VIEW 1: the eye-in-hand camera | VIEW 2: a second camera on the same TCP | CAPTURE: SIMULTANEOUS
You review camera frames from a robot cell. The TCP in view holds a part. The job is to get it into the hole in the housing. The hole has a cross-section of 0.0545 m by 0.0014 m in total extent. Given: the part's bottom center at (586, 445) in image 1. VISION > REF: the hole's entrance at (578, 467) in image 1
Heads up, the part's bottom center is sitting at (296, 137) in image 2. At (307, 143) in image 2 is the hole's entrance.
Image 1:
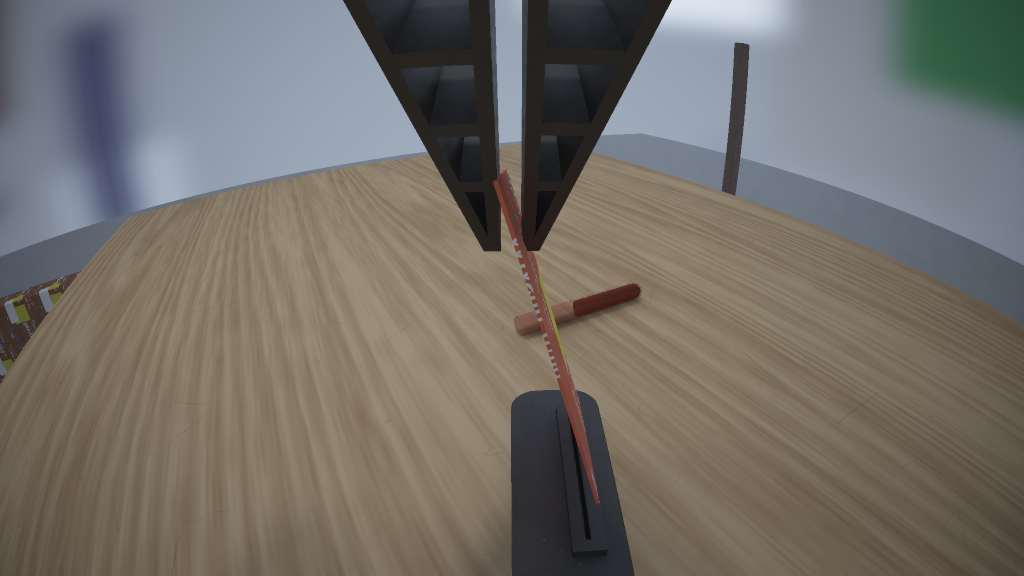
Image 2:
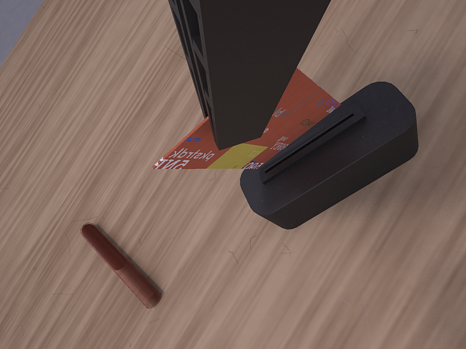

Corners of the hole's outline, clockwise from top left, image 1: (568, 413), (572, 413), (591, 535), (586, 536)
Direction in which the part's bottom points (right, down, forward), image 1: [0.30, 0.91, 0.28]
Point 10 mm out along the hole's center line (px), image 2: (301, 136)
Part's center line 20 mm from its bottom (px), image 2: (283, 134)
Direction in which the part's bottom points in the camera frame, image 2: [0.46, -0.02, 0.89]
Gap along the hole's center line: 7 mm
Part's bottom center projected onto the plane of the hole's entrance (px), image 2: (300, 143)
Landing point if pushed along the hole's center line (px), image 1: (584, 461)
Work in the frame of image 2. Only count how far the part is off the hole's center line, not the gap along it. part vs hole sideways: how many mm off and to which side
3 mm, left
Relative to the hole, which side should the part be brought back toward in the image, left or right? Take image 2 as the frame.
Right
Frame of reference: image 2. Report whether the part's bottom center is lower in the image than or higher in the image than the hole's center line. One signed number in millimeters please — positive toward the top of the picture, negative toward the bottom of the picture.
1
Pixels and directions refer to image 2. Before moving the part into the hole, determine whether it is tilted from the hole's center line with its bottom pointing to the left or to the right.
Right
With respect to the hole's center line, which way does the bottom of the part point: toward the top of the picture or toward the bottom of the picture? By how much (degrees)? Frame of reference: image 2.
Up, 20 degrees
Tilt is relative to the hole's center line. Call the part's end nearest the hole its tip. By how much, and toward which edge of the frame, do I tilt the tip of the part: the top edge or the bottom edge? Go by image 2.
20° toward the bottom edge
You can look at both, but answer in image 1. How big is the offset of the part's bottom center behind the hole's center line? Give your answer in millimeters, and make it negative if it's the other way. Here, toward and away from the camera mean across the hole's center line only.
3
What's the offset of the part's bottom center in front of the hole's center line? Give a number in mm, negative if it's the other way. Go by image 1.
-3
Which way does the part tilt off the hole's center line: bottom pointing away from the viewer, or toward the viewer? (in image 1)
Toward
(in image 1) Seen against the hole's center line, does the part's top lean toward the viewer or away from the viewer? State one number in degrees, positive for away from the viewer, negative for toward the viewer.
6
